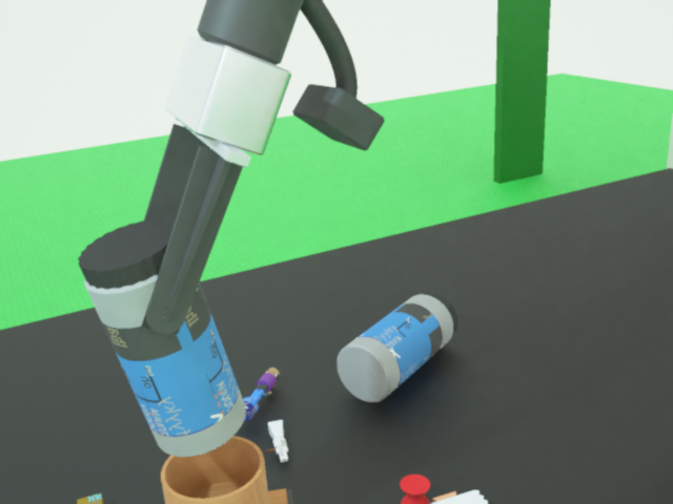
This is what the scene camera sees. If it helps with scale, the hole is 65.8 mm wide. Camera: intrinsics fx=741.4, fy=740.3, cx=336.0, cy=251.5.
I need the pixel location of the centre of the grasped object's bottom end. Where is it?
[202, 424]

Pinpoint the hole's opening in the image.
[212, 466]

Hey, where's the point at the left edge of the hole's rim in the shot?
[164, 475]

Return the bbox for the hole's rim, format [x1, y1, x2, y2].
[164, 437, 260, 498]

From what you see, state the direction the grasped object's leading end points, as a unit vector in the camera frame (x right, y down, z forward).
[0.22, 0.85, 0.47]

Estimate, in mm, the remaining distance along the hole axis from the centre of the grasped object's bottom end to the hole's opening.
33.6 mm

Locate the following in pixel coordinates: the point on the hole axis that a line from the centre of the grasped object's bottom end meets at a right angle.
[206, 425]

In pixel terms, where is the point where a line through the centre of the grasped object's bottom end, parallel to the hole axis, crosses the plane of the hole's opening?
[208, 465]

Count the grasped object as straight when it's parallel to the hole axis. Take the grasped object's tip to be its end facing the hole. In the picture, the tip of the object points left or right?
right

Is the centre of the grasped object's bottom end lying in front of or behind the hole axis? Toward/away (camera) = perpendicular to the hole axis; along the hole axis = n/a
Behind

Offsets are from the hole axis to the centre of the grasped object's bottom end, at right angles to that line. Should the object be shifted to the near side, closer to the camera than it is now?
Yes

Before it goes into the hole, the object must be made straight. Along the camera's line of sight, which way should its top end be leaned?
Away from the camera

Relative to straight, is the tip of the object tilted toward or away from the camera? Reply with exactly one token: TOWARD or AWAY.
AWAY
